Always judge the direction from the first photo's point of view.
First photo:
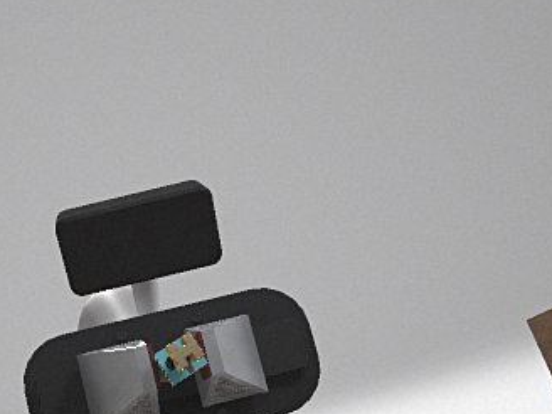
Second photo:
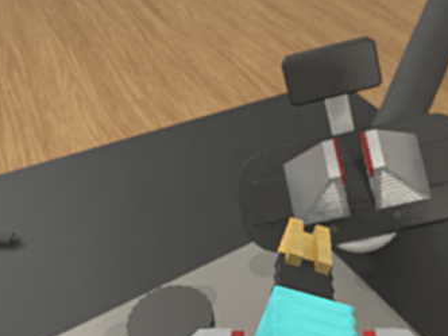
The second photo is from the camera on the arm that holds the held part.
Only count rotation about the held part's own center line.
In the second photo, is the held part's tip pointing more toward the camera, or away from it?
away
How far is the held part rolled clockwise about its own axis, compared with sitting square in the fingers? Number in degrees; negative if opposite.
-19
